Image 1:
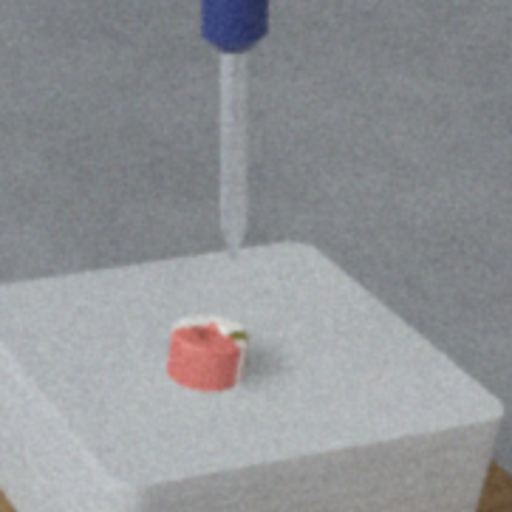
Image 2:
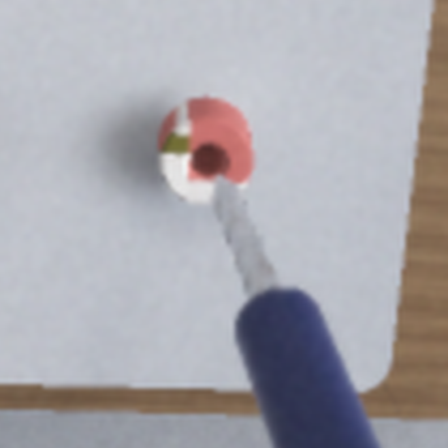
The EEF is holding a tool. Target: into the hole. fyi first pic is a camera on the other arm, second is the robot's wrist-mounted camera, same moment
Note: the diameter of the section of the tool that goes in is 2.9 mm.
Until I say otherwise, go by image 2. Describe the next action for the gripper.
Swing the tool's rear end 7° to the left and 4° toward the viewer, pivoting on its leading end. Shift the tool 1 mm to the left and 3 mm away from the viewer. Then push it straight in.
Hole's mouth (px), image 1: [210, 331]
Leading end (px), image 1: [233, 259]
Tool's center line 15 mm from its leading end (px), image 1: [234, 140]
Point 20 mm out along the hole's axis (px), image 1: [234, 181]
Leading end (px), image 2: [219, 176]
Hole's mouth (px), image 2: [206, 162]
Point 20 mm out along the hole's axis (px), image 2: [215, 247]
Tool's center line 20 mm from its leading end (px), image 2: [260, 281]
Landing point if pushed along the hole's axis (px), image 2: [214, 131]
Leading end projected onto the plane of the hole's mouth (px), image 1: [219, 345]

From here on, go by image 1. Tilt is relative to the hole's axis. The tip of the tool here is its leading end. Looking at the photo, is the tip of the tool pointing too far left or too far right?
It's pointing too far right.

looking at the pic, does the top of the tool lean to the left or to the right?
left
